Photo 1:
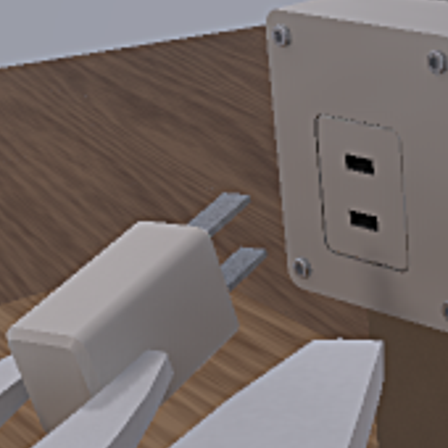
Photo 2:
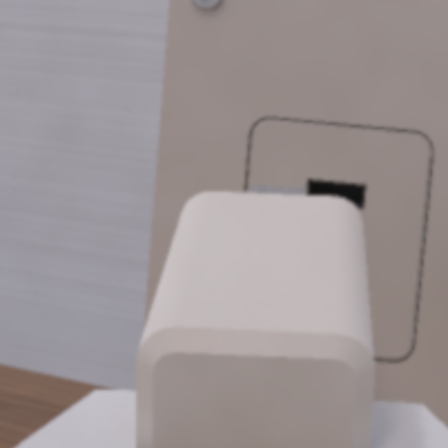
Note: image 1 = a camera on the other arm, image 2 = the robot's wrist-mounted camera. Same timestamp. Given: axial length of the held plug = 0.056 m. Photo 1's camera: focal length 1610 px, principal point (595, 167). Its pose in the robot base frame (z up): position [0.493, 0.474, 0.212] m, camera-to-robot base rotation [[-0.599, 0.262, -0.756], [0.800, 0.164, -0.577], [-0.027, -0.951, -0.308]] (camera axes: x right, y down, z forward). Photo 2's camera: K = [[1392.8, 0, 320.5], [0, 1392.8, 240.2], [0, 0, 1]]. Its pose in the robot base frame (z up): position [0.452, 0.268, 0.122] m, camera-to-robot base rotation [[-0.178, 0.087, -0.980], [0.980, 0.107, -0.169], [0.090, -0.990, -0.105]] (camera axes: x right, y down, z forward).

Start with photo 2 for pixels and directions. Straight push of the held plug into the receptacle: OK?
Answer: Not yet. Tilt the held plug's tail end 10° left and 14° toward the top of the picture, pivoting on its tip. Move the held plug 1.3 mm right and 2.2 mm toward the bottom of the picture. Then guide it straight in.
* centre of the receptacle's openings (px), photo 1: (361, 192)
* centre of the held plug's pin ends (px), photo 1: (247, 223)
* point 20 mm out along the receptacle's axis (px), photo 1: (292, 219)
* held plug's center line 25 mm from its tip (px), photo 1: (169, 293)
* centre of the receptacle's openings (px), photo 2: (331, 240)
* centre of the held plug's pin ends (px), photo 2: (275, 243)
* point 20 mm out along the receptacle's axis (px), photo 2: (303, 254)
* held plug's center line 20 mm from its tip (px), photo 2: (268, 308)
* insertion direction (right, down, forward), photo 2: [0.18, -0.09, 0.98]
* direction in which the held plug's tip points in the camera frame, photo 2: [0.00, -0.33, 0.95]
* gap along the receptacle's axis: 30.4 mm
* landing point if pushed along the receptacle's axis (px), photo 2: (322, 224)
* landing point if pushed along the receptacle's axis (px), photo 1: (355, 182)

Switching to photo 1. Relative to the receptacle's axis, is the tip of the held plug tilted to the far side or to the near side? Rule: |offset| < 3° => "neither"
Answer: far side

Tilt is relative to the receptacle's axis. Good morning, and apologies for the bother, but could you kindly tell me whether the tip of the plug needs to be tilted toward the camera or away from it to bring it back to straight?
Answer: Toward
